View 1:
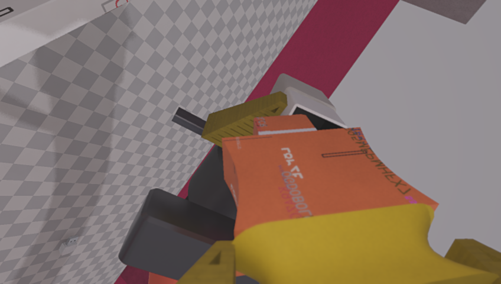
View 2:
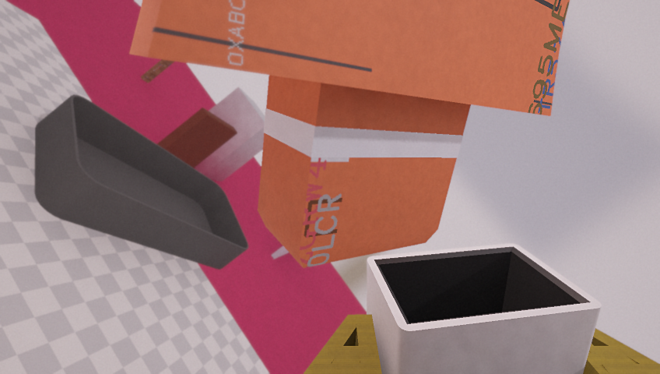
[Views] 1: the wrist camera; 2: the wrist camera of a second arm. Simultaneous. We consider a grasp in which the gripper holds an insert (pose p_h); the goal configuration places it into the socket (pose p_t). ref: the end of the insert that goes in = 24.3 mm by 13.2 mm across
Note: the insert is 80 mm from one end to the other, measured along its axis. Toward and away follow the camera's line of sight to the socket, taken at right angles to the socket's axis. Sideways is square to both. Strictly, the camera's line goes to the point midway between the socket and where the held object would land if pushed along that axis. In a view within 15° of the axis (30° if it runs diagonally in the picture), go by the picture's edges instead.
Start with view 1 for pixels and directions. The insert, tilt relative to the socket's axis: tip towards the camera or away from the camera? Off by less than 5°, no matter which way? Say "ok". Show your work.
If it were straight, the insert would be seen about 27° from end-on
It's seen about 34° from end-on
Its rear end leans 34 - 27 = 7° away from the camera, so its tip points towards the camera
=> Towards
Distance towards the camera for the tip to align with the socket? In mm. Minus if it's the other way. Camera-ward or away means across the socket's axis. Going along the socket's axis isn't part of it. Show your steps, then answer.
View 1: tip at (277, 126), socket at (312, 131)
View 2: tip at (347, 235), socket at (469, 278)
Let g be the gap along the axis, d the offset away from view 1's camera, and s the offset to the right in view 1
s ≈ -14.9 mm
In view 1 it looks -9.2 mm out along the axis: 0.51 g + 0.86 d + 0.09 s = -9.2
In view 2 it looks 2.6 mm out along the axis: 0.85 g - 0.08 d + 0.52 s = 2.6
Solving: g = 10.7 mm, d = -15.5 mm
=> -15.5
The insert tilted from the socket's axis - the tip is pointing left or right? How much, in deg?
Left, 6°
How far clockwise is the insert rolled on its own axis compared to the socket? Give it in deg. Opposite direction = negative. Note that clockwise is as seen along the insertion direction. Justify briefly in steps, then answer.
Across its tip, its midline runs from (254, 128) to (299, 125)
Matched to the socket, that would run from (257, 119) to (296, 133)
So it's rolled about 25° counterclockwise
=> -25
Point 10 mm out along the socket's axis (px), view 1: (316, 140)
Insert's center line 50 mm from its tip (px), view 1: (318, 207)
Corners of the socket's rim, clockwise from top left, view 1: (297, 108), (342, 128), (325, 152), (281, 134)
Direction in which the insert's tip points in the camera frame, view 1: [-0.16, -0.56, 0.82]
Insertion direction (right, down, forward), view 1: [-0.01, -0.49, 0.87]
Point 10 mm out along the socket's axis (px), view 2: (476, 225)
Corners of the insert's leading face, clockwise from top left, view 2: (266, 227), (377, 213), (425, 243), (303, 268)
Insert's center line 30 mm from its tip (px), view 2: (385, 19)
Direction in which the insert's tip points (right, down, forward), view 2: [-0.14, 0.94, 0.30]
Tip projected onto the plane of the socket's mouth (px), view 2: (348, 294)
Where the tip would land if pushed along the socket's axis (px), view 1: (275, 117)
